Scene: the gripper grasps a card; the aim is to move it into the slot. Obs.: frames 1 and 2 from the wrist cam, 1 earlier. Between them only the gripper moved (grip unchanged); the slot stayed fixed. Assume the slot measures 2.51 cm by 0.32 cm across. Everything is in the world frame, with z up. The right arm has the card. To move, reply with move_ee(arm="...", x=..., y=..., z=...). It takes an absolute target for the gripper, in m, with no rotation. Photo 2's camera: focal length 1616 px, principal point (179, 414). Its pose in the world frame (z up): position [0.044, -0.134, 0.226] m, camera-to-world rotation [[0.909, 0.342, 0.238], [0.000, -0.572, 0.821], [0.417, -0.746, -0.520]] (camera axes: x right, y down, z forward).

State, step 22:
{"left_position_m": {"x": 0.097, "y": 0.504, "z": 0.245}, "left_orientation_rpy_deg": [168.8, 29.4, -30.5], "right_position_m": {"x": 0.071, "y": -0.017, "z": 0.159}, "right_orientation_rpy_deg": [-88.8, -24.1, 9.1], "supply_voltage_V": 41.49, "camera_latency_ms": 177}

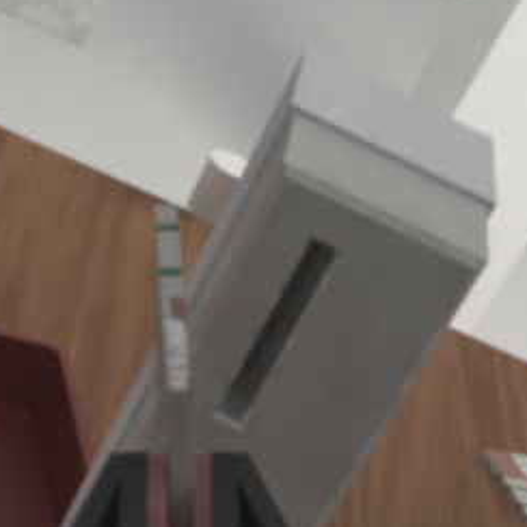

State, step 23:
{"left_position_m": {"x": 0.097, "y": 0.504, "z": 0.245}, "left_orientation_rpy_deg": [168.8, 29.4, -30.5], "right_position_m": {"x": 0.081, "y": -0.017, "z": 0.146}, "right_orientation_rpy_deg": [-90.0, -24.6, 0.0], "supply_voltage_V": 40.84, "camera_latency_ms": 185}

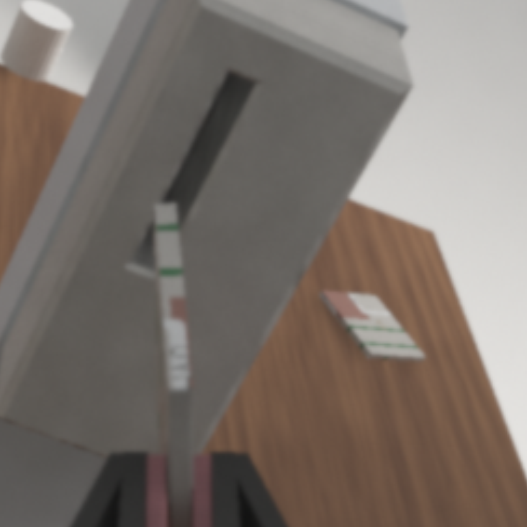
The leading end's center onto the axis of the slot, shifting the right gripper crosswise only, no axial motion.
move_ee(arm="right", x=0.080, y=-0.017, z=0.154)
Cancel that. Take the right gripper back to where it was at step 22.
move_ee(arm="right", x=0.071, y=-0.017, z=0.159)
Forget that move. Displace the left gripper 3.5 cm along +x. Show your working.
Now at {"x": 0.097, "y": 0.504, "z": 0.245}
Move by {"x": 0.035, "y": 0.000, "z": 0.000}
x: 0.097 + 0.035 = 0.132
y: 0.504 + 0.000 = 0.504
z: 0.245 + 0.000 = 0.245
=> move_ee(arm="left", x=0.132, y=0.504, z=0.245)
